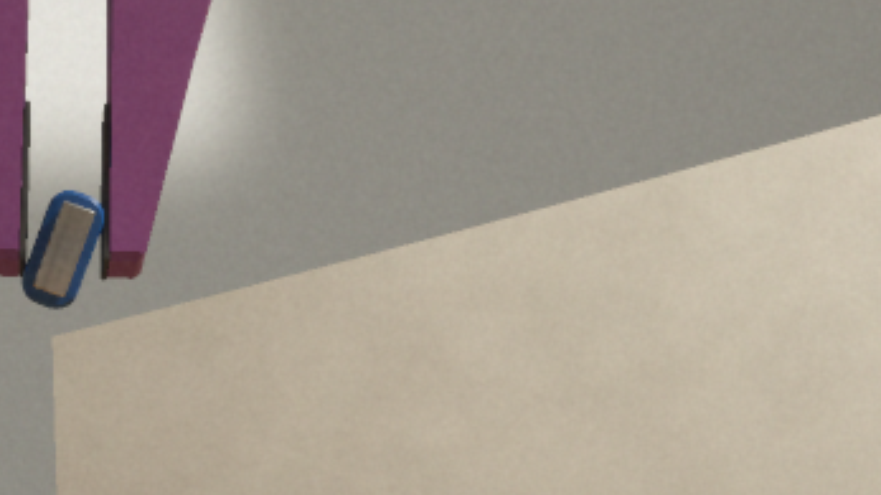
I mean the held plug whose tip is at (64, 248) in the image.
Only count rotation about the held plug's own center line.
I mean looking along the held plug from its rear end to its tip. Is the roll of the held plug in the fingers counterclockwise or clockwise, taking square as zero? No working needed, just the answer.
counterclockwise
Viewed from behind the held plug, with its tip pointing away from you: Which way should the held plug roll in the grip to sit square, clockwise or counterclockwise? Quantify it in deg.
clockwise, 19 deg
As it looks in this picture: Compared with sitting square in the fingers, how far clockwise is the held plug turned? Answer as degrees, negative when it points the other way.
19
